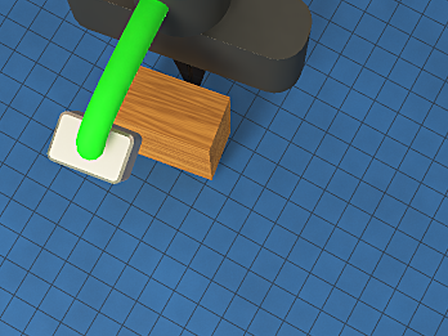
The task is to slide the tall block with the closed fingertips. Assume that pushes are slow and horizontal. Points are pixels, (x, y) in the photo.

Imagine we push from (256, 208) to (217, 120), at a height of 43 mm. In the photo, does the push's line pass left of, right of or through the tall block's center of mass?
Right of it

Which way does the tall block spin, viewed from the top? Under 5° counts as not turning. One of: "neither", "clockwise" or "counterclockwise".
counterclockwise
